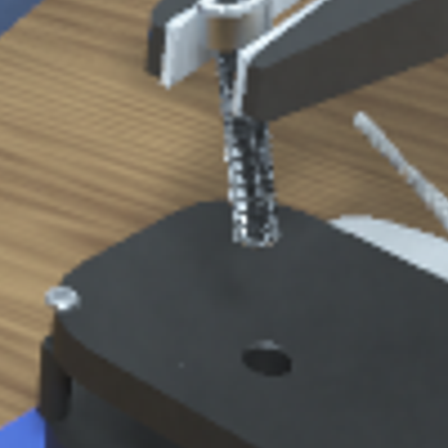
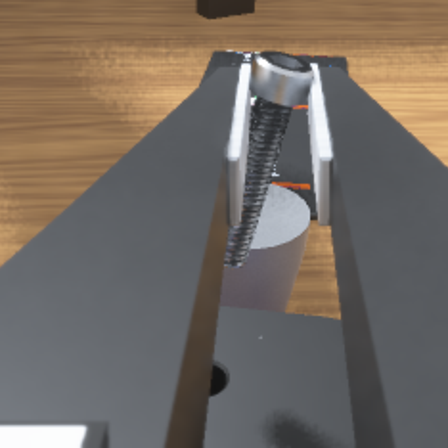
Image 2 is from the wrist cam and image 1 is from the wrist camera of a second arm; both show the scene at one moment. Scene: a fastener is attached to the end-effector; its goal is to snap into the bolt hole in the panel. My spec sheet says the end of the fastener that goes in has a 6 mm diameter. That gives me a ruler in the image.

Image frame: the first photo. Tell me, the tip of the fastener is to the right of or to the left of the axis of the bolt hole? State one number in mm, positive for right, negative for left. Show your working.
Bottom at [258, 238], bolt hole at [268, 359]
Gap along the axis ≈ 20.1 mm
Pushed straight in, it lands at [238, 359]
Its miss has a component of 29.3 px left
Scale that way ≈ 7.11 px/mm
Offset = 29.3 / 7.11 = 4.1 mm
Answer: -4.1

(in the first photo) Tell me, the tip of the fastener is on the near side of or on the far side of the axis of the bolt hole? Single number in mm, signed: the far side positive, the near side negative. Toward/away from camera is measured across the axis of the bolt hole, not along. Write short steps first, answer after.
The first photo: bottom at [258, 238], bolt hole at [268, 359]
The second photo: bottom at [228, 257], bolt hole at [205, 377]
Let g be the gap along the axis, d the offset away from the first photo's camera, and s the offset to the right in the first photo
s ≈ -4.1 mm
In the first photo it looks 15.7 mm out along the axis: 0.82 g + 0.58 d + 0.01 s = 15.7
In the second photo it looks 16.5 mm out along the axis: 0.73 g - 0.64 d - 0.23 s = 16.5
Solving: g = 20.1 mm, d = -1.3 mm
Answer: -1.3

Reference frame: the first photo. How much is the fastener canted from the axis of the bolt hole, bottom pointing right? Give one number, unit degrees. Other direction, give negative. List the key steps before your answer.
Bottom at [258, 238]
30 mm back along its center line: [235, 25]
If it were straight, that would be at [290, 33]
The difference has a component of 56.5 px left
At about 8.06 px/mm, that's 56.5 / 8.06 = 7.0 mm
Its top leans asin(7.0 / 30) = 13° that way, so its bottom points right
Answer: 13

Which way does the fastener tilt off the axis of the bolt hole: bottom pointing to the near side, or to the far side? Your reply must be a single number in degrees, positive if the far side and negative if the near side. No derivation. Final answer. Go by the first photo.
-4
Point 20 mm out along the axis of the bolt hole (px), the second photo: [206, 269]
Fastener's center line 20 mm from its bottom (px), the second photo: [261, 143]
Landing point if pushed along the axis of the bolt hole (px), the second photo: [226, 364]

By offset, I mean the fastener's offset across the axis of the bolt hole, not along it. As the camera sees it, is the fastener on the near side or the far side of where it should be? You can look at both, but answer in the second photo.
the far side

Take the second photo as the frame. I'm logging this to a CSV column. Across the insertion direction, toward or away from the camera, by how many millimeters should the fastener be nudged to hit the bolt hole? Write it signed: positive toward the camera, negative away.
2.7

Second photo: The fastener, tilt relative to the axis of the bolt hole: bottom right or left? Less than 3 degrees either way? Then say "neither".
Left
